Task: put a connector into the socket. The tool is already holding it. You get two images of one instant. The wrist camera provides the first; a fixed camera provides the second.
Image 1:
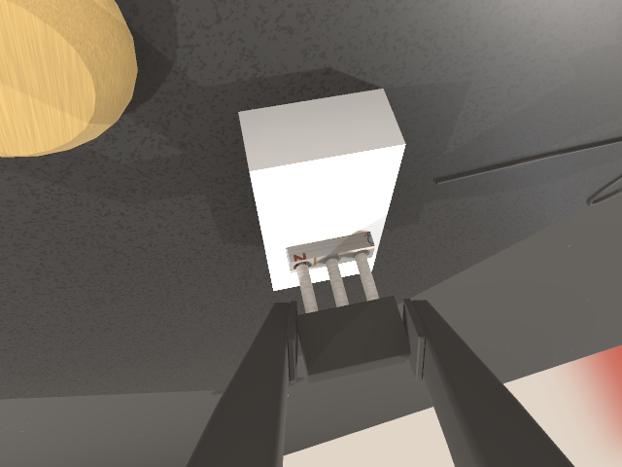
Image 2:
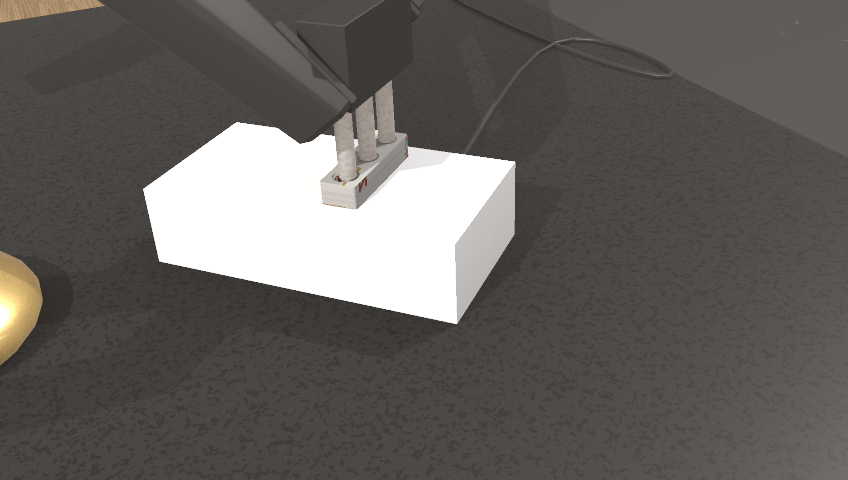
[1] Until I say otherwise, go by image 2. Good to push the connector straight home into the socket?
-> Not yet. Shift the connector 0.7 mm left and 0.7 mm away from the camera. Then push it straight in.

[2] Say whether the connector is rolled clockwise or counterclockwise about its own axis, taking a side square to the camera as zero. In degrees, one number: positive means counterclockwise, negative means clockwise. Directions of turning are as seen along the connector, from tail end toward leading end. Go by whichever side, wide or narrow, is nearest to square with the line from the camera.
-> -28
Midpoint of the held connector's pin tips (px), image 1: (331, 261)
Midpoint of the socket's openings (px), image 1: (332, 259)
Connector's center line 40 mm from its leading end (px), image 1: (357, 360)
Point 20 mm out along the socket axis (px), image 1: (344, 306)
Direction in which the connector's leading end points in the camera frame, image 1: [-0.21, -0.85, 0.47]
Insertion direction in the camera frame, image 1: [-0.21, -0.85, 0.47]
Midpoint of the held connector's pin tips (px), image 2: (368, 157)
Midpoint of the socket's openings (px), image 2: (365, 156)
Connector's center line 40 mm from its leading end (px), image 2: (356, 13)
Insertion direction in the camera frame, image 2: [0.04, 0.86, 0.51]
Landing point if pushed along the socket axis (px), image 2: (368, 157)
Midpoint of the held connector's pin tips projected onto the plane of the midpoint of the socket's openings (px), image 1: (331, 261)
